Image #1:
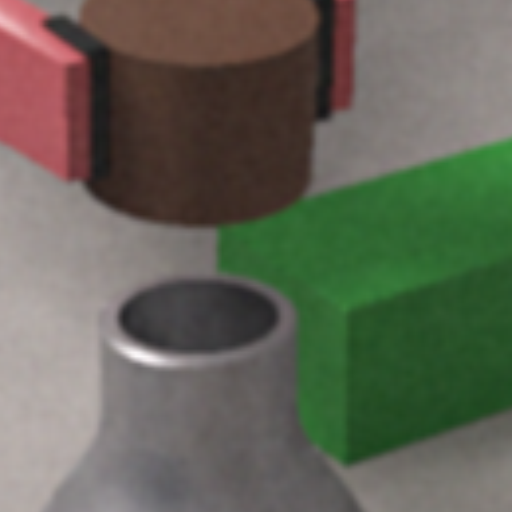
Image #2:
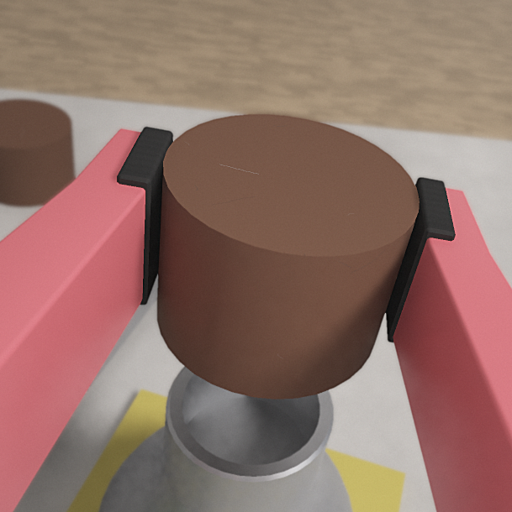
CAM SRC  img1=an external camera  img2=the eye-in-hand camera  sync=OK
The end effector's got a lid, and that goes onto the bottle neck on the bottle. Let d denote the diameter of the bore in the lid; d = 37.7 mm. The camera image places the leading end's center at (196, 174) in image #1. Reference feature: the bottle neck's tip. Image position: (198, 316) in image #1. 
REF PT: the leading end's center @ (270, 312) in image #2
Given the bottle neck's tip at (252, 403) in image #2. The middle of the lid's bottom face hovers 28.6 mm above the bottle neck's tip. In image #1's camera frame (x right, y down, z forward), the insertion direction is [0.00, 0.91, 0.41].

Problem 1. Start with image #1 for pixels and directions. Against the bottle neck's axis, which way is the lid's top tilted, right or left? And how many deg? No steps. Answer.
1° right

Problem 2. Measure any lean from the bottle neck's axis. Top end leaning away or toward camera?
toward

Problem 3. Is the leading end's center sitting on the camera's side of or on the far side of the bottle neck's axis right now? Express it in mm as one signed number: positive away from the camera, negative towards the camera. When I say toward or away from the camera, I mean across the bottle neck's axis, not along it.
0.0
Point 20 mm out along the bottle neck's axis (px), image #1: (197, 217)
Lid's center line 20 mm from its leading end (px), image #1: (197, 73)
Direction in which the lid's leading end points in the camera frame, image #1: [-0.03, 0.90, 0.43]
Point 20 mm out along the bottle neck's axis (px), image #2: (264, 342)
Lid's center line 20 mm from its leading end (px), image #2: (285, 230)
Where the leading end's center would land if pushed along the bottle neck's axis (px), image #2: (252, 403)
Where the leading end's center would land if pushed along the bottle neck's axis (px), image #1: (198, 316)

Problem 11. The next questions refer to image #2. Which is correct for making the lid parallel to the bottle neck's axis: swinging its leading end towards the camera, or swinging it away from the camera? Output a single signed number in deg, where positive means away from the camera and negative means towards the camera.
2

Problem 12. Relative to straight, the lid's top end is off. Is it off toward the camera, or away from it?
away
